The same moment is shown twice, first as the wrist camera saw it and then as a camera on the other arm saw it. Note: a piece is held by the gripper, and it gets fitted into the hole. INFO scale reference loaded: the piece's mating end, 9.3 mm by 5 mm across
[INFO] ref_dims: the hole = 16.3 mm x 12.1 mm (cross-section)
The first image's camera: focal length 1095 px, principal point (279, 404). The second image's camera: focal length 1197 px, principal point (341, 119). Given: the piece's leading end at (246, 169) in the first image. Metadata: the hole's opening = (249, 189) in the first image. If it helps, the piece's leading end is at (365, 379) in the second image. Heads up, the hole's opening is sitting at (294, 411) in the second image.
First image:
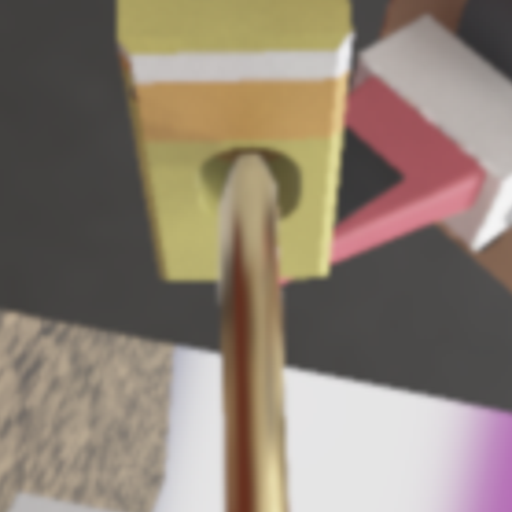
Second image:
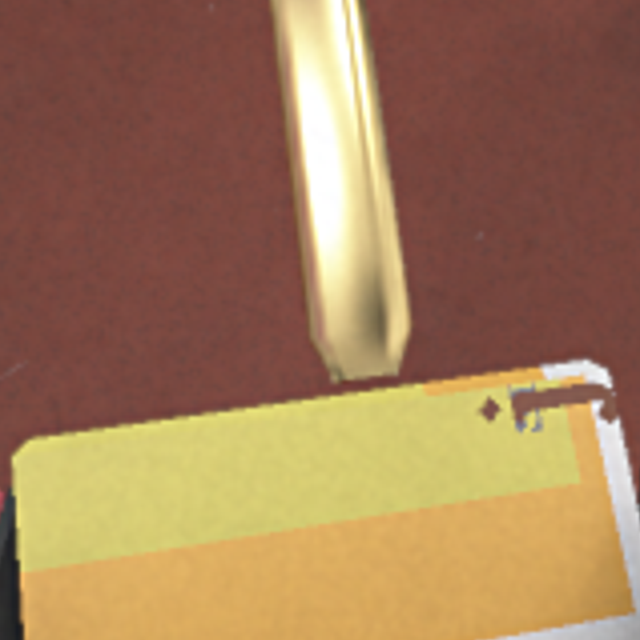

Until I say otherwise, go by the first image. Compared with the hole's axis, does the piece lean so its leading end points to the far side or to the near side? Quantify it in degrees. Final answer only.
2 deg to the far side
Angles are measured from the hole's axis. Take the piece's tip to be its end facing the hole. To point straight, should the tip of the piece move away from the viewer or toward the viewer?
toward
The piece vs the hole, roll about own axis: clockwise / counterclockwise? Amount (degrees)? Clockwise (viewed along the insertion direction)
18 deg clockwise
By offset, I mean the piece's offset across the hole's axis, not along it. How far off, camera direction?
6.6 mm too close to the camera.
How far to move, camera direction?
6.6 mm away from the camera.
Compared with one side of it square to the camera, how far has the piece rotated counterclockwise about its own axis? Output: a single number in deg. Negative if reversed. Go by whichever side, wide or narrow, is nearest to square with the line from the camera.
-18
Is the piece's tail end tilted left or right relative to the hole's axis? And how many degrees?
0 deg
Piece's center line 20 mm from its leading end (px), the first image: (250, 328)
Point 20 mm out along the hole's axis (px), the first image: (254, 342)
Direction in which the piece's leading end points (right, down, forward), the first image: [-0.04, -0.91, 0.42]
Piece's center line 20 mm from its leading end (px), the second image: (337, 160)
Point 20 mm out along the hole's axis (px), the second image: (263, 187)
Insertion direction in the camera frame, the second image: [0.15, 0.94, -0.31]
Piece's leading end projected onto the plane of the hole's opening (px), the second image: (369, 401)
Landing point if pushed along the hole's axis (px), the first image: (245, 155)
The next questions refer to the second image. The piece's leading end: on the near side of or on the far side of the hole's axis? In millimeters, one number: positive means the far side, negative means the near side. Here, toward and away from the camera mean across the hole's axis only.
1.3
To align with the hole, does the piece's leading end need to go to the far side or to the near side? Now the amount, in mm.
1.3 mm to the near side
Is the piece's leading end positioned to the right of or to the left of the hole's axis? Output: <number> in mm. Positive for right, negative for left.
6.5
